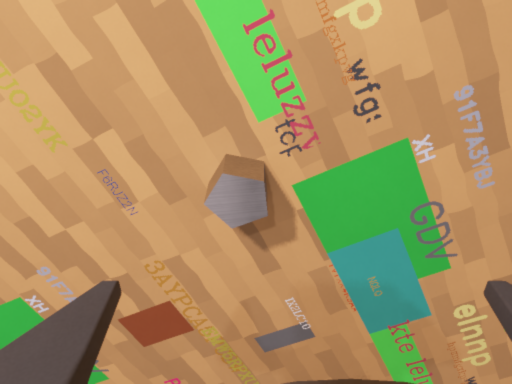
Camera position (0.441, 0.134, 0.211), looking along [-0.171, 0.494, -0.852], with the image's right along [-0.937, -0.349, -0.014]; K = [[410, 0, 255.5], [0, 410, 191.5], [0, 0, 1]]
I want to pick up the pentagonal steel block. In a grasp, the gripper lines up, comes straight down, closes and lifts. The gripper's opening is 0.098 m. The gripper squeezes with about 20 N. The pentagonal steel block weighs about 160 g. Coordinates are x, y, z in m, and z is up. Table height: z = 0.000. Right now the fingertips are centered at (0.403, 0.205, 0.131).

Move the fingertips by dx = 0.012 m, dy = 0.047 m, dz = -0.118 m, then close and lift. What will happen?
It's held firmly, and lifts cleanly.

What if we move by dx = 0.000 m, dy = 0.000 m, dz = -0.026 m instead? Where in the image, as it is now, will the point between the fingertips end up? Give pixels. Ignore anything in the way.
(294, 229)
